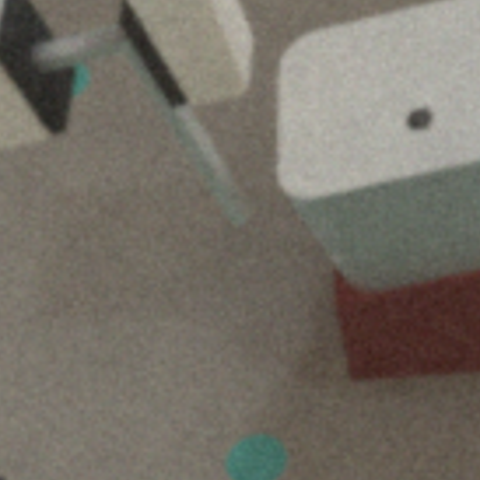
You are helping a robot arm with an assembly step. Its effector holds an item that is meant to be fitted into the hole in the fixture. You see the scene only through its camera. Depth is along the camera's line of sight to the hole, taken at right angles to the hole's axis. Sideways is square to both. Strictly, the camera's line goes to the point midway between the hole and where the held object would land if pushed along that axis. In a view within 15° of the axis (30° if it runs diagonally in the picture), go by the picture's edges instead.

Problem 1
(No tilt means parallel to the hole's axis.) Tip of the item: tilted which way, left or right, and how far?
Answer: 3° to the left
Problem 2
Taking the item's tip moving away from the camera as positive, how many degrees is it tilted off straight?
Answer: -5°
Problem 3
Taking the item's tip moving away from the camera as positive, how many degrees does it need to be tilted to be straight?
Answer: 5°
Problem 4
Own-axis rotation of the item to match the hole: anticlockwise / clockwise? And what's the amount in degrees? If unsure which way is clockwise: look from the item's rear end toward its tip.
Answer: Can't tell exactly from this view: somewhere between 24° clockwise and 17° anticlockwise. I'd look again from closer, or from another side.
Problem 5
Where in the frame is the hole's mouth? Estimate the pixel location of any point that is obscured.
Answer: (419, 119)
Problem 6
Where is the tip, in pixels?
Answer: (241, 216)
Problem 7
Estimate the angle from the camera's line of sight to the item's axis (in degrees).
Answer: 48
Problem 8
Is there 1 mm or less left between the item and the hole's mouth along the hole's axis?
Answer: Yes
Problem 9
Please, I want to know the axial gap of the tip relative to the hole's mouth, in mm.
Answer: 0.3
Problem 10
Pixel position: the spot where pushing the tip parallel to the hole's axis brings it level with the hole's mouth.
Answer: (242, 217)
